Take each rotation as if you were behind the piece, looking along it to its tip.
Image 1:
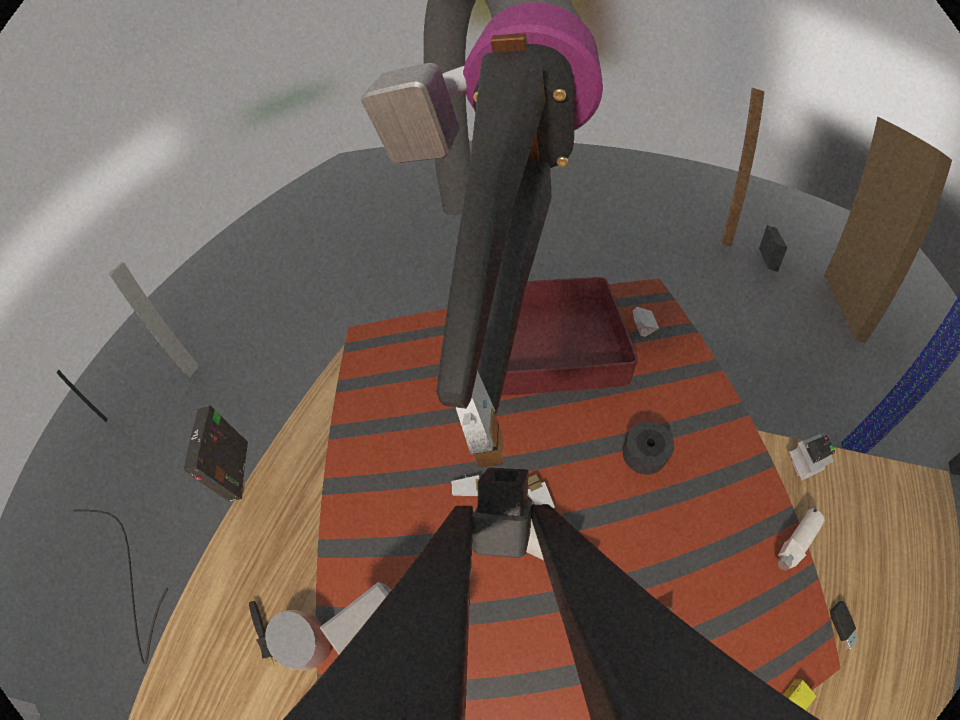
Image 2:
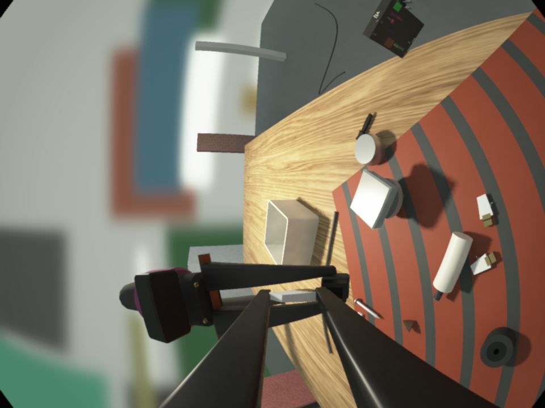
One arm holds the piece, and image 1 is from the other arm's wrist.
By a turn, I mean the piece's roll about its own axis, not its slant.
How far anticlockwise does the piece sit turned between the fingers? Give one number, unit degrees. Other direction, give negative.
-7
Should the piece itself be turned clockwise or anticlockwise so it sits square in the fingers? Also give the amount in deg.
Anticlockwise, 7°
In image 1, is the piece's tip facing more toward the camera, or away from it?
Away
